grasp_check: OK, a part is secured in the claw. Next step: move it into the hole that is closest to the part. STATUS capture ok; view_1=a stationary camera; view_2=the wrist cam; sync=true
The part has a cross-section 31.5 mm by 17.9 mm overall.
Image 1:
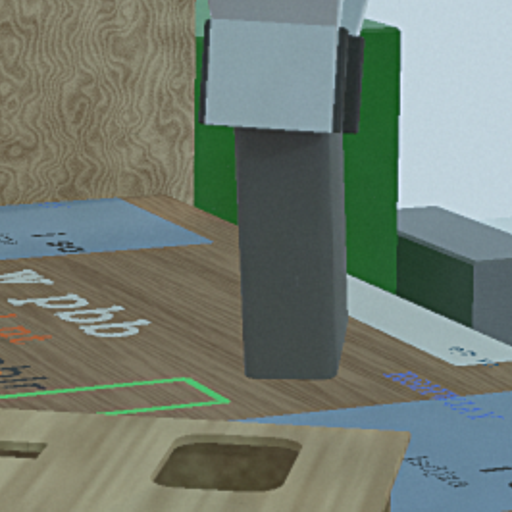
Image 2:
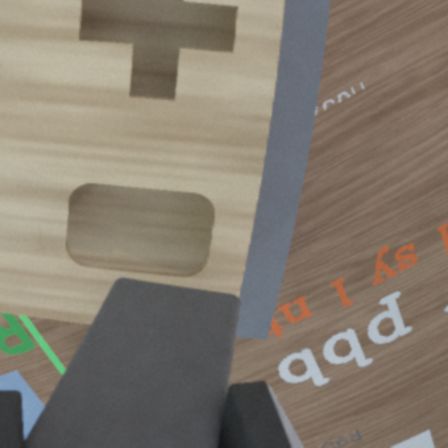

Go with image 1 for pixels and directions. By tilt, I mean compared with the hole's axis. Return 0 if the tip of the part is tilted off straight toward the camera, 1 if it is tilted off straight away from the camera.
1
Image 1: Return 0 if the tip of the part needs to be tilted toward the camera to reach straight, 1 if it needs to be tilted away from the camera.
0
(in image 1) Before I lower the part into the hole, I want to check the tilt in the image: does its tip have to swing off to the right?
No
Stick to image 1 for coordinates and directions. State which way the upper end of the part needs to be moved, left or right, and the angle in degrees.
Right, 3 degrees
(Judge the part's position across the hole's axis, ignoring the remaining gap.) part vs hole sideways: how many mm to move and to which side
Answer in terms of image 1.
13 mm, left
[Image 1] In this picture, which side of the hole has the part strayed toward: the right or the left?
It has strayed toward the right.
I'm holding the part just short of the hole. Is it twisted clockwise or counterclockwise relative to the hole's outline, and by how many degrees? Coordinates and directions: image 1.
Counterclockwise, 2 degrees.
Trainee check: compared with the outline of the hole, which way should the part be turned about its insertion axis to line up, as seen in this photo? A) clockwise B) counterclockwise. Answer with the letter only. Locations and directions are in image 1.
A
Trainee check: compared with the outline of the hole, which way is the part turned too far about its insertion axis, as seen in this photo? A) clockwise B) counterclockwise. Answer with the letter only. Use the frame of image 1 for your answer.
B
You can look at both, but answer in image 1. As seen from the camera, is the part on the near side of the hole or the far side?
far
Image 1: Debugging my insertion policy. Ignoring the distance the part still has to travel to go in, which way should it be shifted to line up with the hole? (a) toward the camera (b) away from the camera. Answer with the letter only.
a
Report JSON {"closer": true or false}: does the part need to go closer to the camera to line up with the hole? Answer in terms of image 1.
{"closer": true}
